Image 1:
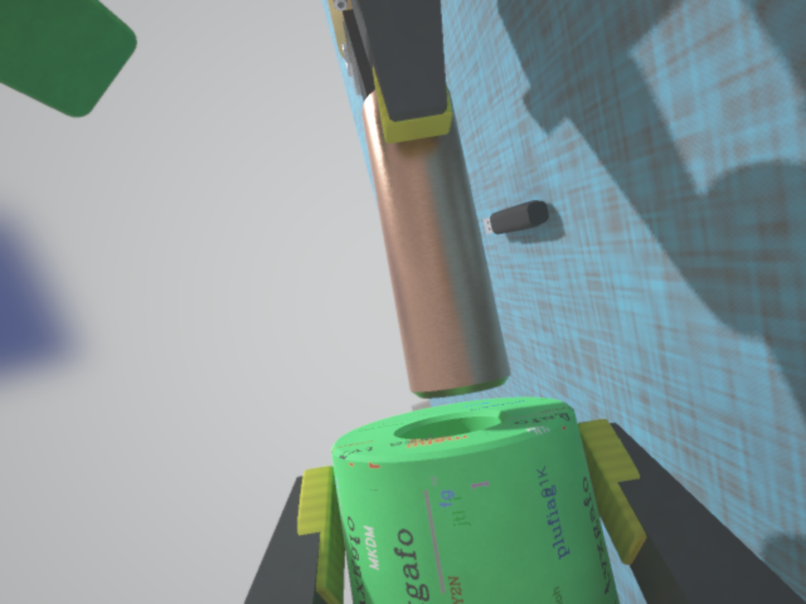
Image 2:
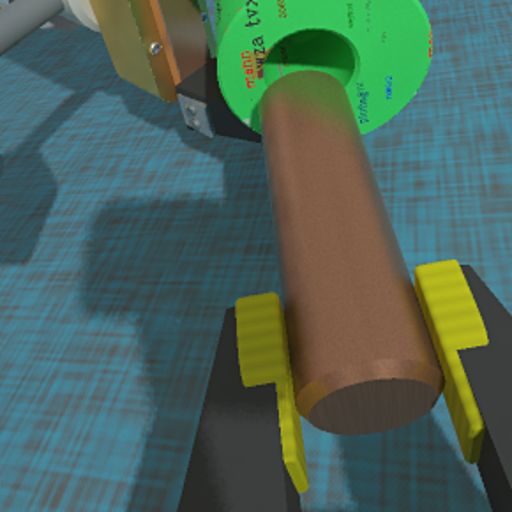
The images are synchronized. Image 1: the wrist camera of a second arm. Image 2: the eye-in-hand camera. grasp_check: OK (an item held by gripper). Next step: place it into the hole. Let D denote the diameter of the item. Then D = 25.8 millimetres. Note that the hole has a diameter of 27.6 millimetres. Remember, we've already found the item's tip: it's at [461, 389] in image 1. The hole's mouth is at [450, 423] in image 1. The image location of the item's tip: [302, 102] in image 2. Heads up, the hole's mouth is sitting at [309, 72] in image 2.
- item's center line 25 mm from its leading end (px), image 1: [442, 294]
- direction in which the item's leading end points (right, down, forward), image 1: [0.17, 0.97, -0.15]
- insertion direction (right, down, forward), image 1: [0.17, 0.97, -0.15]
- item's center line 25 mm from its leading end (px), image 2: [316, 165]
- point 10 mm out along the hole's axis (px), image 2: [315, 92]
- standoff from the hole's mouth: 8 mm
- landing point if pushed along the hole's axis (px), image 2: [298, 85]
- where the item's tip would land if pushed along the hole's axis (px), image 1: [467, 423]
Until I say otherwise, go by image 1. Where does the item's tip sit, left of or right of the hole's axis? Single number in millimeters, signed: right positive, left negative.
4
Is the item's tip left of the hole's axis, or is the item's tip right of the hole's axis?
right
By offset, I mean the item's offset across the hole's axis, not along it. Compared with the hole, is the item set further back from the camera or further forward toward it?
Further forward
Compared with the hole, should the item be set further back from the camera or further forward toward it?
Further back
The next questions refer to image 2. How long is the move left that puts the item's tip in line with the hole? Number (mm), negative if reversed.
-4
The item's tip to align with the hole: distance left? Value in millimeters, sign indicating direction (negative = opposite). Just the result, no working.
-4
